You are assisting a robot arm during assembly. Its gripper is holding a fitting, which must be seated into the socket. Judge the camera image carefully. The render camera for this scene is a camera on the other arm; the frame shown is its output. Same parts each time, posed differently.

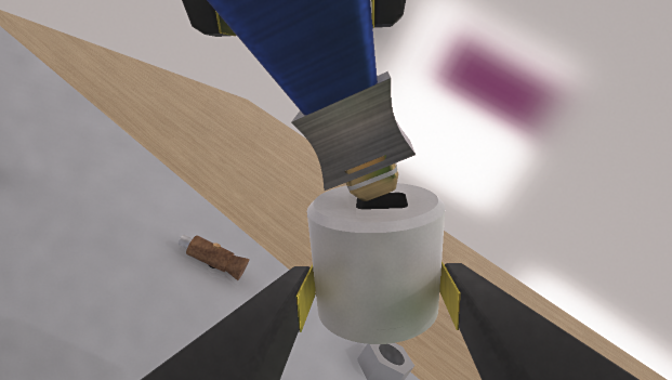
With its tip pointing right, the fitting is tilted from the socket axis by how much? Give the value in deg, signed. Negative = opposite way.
20
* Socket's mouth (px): (381, 200)
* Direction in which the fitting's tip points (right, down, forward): [0.38, 0.79, 0.48]

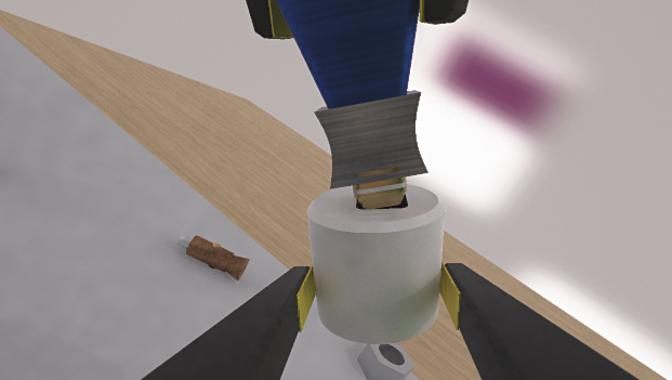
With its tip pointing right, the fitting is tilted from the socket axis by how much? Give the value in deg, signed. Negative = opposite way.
7
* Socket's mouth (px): (381, 200)
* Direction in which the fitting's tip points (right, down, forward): [0.17, 0.89, 0.43]

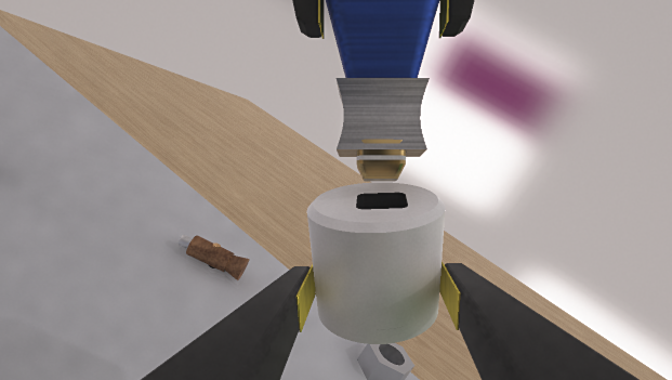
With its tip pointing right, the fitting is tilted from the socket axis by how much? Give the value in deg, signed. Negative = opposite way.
-2
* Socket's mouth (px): (381, 200)
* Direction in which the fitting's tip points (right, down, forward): [0.00, 0.99, 0.13]

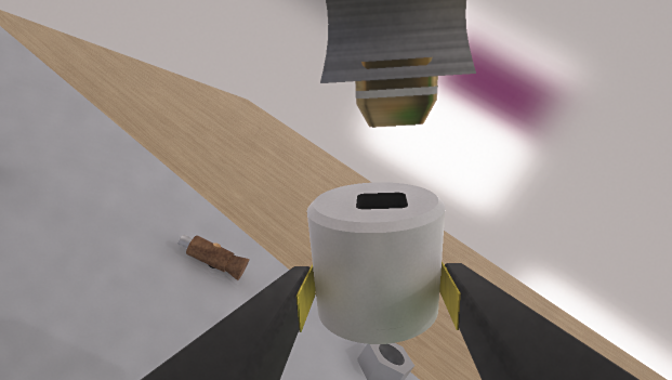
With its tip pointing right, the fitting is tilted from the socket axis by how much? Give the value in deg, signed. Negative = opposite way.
1
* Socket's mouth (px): (381, 200)
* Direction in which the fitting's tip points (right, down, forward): [0.06, 0.89, 0.46]

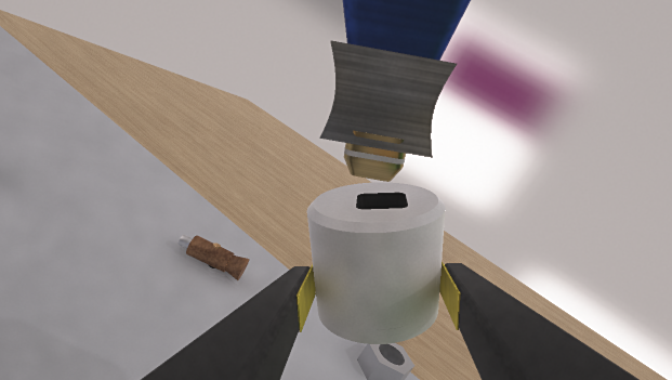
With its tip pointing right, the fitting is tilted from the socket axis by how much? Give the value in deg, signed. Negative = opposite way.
-12
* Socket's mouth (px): (381, 200)
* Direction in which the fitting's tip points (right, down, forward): [-0.16, 0.86, 0.49]

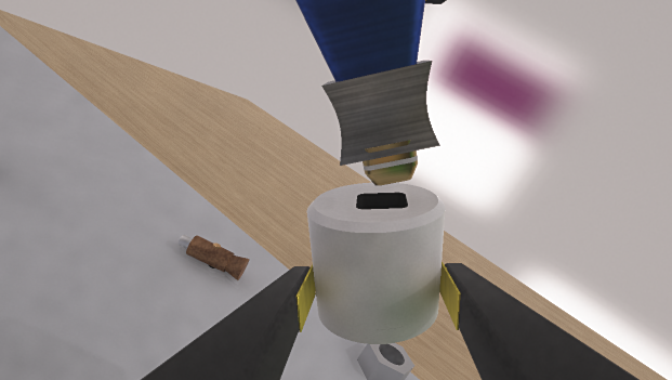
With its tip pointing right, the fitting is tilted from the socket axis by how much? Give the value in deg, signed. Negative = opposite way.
9
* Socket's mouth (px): (381, 200)
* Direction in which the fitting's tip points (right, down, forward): [0.20, 0.87, 0.46]

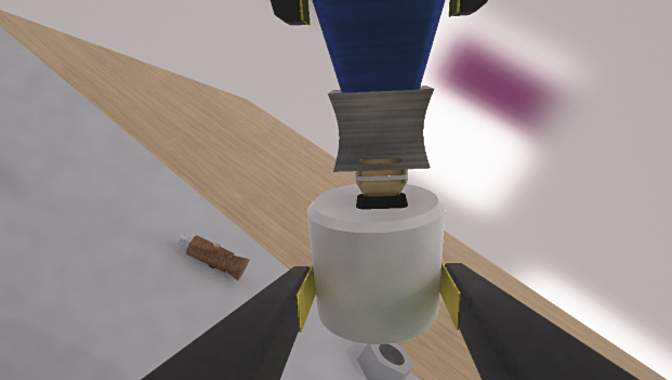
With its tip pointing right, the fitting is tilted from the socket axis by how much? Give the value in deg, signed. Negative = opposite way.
0
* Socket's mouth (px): (381, 200)
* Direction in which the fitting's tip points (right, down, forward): [0.05, 0.89, 0.46]

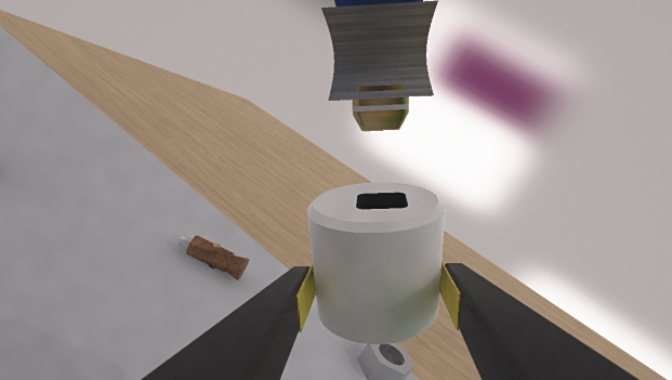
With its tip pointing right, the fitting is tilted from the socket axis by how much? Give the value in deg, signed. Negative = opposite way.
0
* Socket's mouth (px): (381, 200)
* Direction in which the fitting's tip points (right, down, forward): [0.05, 0.89, 0.46]
